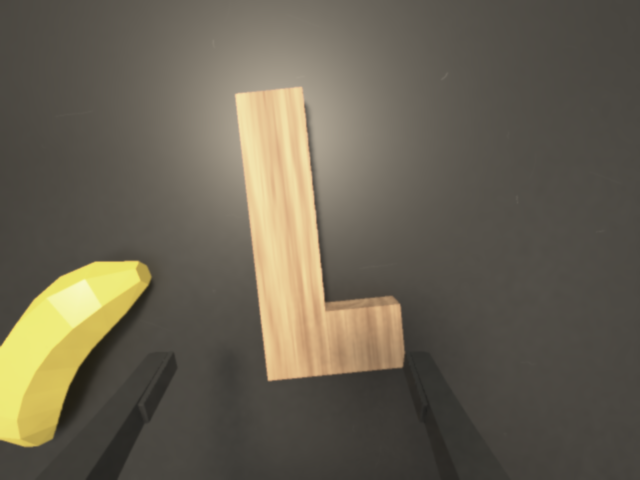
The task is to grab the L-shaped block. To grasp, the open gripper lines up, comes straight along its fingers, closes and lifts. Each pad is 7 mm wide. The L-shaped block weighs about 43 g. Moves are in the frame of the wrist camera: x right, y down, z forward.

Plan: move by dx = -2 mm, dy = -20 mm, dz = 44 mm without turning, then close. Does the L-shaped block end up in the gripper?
Yes
